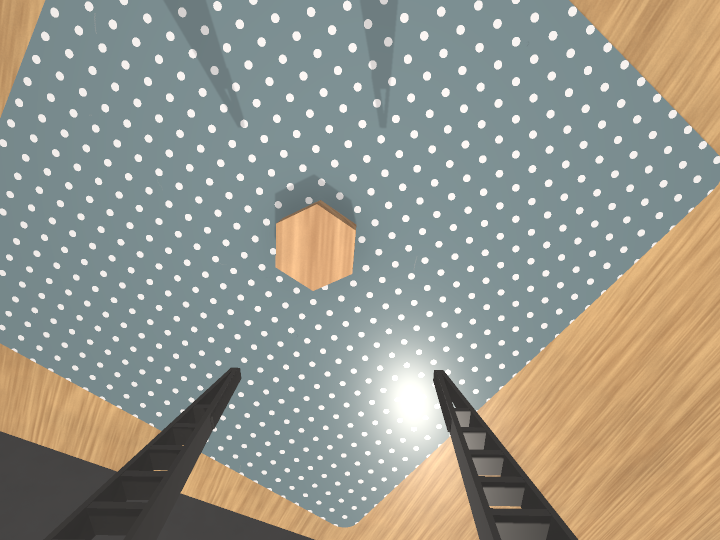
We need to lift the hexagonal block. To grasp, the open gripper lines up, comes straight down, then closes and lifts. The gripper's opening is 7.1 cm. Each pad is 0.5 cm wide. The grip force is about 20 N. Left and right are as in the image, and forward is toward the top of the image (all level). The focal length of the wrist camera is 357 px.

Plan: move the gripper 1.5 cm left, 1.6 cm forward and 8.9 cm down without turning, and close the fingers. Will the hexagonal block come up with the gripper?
Yes

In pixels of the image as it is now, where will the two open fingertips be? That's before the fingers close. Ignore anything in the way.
(263, 260) and (383, 260)

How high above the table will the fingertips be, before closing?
1.2 cm

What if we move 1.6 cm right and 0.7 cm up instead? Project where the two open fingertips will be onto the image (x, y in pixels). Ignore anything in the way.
(279, 385) and (483, 388)

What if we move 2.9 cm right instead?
(318, 373) and (512, 376)

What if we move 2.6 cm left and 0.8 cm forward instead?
(168, 353) and (363, 355)

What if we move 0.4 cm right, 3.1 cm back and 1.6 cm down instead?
(268, 412) and (430, 414)
